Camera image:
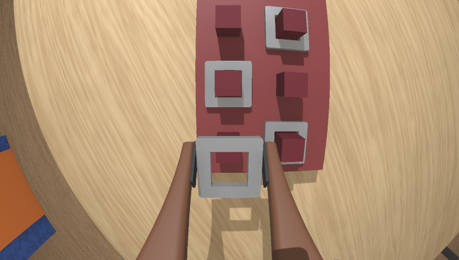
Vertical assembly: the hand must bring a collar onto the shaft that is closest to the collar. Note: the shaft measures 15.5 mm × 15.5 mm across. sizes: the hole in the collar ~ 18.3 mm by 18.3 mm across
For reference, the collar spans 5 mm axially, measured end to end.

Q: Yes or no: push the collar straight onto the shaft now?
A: Yes. It's lined up and straight, so slide it straight on.
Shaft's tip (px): (228, 151)
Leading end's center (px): (229, 166)
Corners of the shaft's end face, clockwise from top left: (215, 139), (240, 139), (240, 162), (216, 162)
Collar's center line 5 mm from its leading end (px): (229, 169)
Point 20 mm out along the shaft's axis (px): (227, 162)
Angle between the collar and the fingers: 42°
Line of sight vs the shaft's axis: 17°
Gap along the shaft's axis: 23.8 mm
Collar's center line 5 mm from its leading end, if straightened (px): (229, 169)
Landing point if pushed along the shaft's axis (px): (229, 152)
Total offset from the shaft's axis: 0.9 mm
